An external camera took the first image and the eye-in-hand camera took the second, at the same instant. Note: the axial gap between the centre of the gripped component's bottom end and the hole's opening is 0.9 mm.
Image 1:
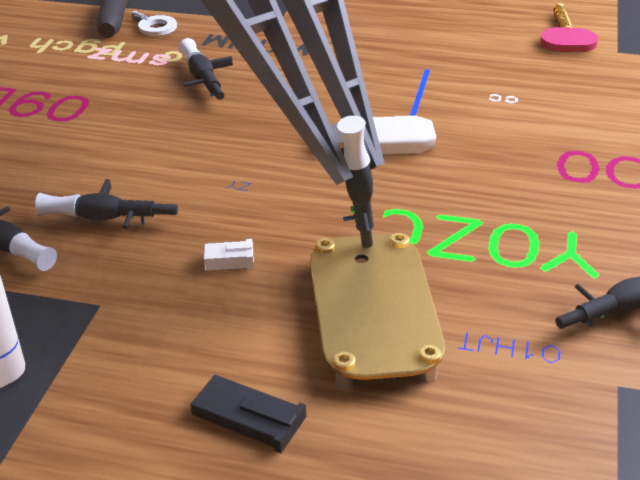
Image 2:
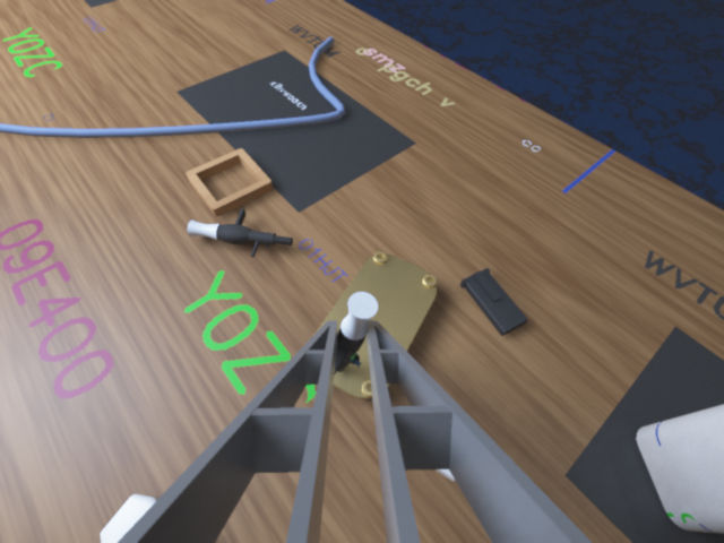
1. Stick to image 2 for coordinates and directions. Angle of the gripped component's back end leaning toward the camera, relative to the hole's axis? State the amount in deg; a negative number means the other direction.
-1

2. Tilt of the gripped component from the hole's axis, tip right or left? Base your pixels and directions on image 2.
Left

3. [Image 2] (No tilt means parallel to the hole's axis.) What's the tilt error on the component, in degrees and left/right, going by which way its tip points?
9° left

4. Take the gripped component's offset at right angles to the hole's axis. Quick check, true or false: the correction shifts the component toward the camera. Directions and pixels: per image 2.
False

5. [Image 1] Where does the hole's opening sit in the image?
(361, 258)

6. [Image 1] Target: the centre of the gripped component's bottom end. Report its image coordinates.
(367, 244)

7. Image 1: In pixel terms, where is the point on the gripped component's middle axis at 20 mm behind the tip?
(361, 198)

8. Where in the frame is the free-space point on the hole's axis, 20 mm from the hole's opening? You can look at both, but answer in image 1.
(362, 208)

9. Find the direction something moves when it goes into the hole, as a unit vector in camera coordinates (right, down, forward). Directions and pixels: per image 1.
[0.02, 0.79, 0.61]

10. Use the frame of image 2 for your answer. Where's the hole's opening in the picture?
(353, 358)

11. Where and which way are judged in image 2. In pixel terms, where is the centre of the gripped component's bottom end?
(339, 367)

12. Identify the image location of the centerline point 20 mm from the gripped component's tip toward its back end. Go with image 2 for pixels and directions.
(347, 346)

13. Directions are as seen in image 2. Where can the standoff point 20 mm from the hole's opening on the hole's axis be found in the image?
(354, 338)

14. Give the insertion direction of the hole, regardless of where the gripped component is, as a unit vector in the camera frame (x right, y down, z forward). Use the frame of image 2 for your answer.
[-0.02, 0.54, 0.84]

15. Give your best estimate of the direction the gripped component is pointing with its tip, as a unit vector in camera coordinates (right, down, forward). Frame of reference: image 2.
[-0.18, 0.55, 0.81]

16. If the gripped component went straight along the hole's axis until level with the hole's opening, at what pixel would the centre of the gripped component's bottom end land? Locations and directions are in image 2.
(339, 368)

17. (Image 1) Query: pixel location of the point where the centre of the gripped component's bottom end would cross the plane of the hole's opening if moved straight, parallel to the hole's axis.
(367, 246)
